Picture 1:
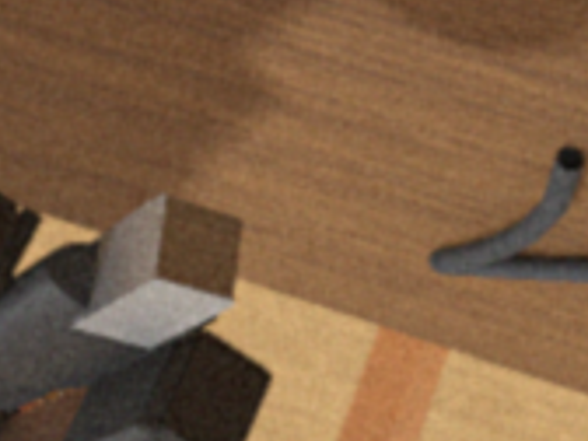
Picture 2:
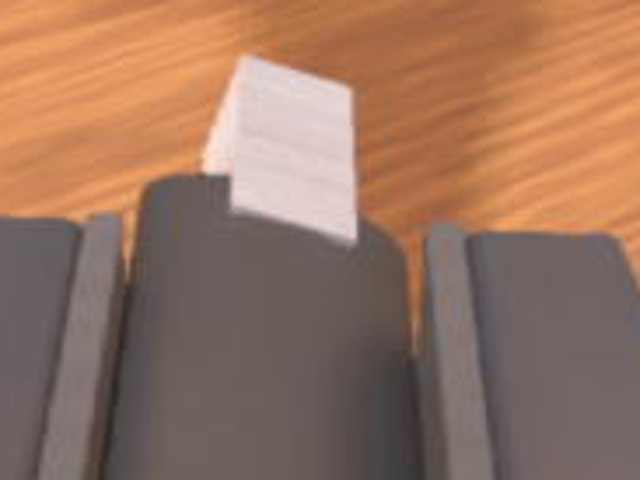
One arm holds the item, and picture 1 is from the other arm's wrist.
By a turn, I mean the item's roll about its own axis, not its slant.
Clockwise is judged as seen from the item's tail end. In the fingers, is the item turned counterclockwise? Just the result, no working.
No
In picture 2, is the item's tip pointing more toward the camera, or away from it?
Away
